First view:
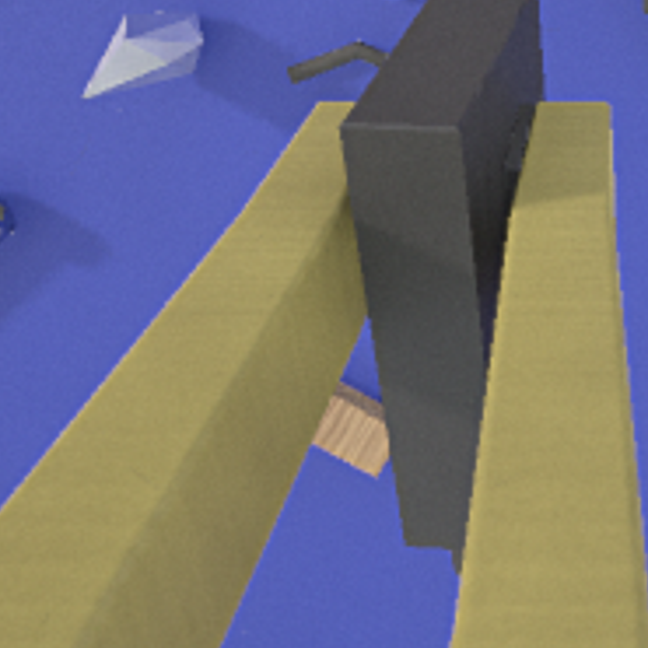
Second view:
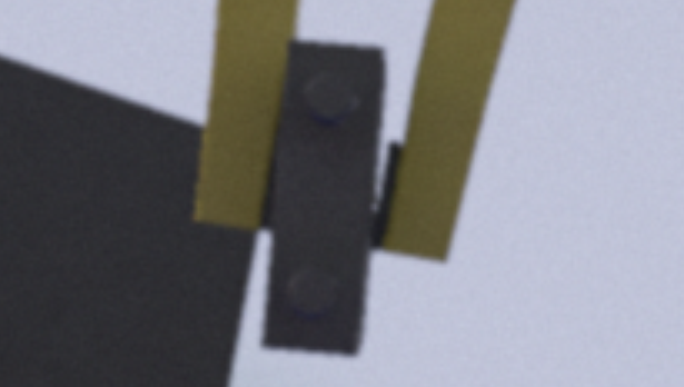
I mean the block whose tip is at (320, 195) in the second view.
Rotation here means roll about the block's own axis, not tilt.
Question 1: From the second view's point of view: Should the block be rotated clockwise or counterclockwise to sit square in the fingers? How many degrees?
Clockwise, 4.9 degrees

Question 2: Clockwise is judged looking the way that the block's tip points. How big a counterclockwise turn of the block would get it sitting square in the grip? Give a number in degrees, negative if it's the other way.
4.9
